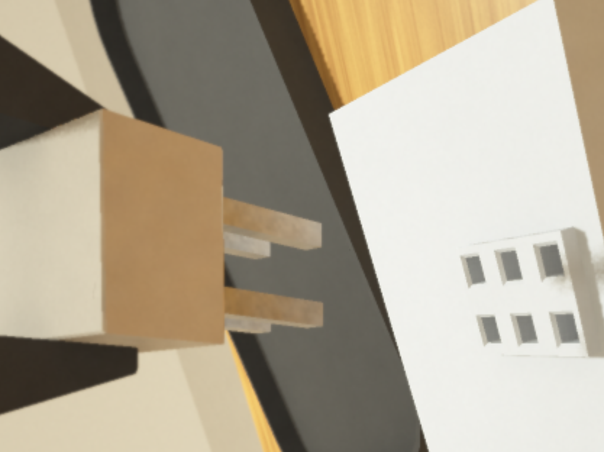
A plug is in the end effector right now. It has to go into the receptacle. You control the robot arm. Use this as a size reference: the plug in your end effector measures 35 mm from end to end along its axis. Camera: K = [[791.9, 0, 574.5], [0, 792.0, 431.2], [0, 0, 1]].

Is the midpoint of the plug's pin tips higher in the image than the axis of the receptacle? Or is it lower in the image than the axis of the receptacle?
higher
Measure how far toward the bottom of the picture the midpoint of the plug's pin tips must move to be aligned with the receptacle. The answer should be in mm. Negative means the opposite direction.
14
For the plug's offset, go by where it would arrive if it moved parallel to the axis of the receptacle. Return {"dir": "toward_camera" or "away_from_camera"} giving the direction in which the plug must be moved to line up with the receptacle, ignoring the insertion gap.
{"dir": "toward_camera"}
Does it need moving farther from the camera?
No.
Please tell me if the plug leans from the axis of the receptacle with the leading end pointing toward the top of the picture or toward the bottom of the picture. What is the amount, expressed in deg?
down, 19°
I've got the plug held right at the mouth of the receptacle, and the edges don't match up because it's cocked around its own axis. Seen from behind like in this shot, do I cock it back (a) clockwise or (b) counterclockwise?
a
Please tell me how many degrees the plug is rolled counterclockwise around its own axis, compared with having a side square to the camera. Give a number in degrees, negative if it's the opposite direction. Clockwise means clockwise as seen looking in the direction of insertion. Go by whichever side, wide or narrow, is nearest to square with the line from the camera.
12
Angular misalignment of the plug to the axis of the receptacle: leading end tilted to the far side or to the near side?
far side
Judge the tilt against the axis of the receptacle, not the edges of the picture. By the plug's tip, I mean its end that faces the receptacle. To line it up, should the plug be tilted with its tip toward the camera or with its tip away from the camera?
Tilt it 22° with its tip toward the camera.
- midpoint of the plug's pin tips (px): [263, 284]
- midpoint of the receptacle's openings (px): [516, 299]
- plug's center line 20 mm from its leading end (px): [140, 262]
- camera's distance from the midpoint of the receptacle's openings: 14.9 cm
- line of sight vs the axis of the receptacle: 55°
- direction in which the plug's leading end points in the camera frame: [0.52, -0.01, 0.85]
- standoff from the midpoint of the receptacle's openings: 40 mm
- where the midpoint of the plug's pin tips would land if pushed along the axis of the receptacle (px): [467, 231]
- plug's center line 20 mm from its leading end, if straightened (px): [131, 318]
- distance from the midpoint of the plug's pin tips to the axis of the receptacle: 17 mm
